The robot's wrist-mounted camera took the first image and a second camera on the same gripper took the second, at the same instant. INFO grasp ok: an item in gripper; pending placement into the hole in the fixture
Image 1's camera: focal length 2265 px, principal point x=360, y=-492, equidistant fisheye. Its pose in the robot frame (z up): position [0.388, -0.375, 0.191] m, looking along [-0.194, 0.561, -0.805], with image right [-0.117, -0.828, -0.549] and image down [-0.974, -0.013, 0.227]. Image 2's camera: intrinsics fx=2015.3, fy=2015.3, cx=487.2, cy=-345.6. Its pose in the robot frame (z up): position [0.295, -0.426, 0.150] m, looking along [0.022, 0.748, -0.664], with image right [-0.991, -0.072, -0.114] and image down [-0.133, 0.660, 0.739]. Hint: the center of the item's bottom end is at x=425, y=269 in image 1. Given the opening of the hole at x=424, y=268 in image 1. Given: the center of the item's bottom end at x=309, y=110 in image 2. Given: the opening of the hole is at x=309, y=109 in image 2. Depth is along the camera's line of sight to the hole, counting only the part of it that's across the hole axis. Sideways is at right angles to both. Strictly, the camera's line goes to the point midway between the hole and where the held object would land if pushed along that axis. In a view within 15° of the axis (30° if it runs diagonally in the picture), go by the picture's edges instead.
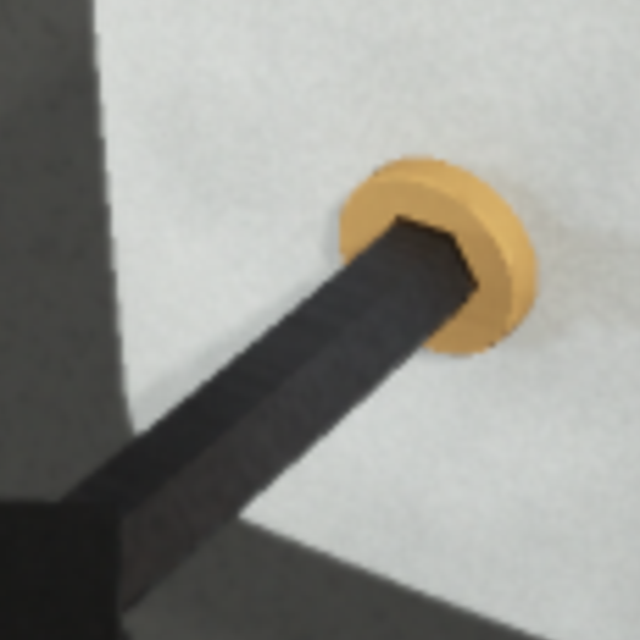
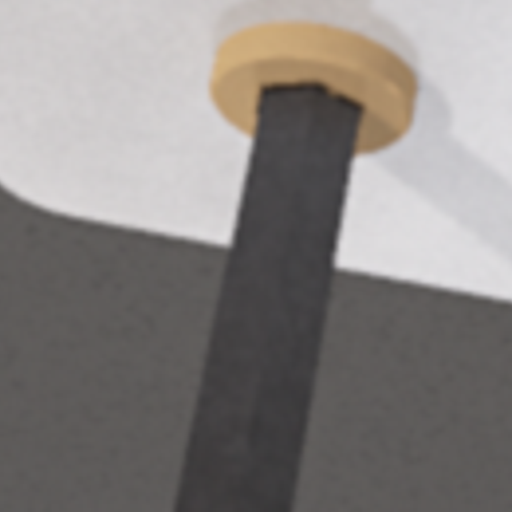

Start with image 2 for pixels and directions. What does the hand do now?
It's lined up and straight, so push it straight in.
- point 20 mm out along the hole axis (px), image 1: x=257, y=414
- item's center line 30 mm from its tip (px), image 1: x=161, y=498
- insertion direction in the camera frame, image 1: [0.55, -0.23, 0.80]
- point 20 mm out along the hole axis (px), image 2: x=257, y=380
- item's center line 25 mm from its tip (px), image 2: x=242, y=458
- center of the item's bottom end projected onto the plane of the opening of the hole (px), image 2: x=310, y=108
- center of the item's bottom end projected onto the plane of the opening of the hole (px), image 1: x=426, y=268
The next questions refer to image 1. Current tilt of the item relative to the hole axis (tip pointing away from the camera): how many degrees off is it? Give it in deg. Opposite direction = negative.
0
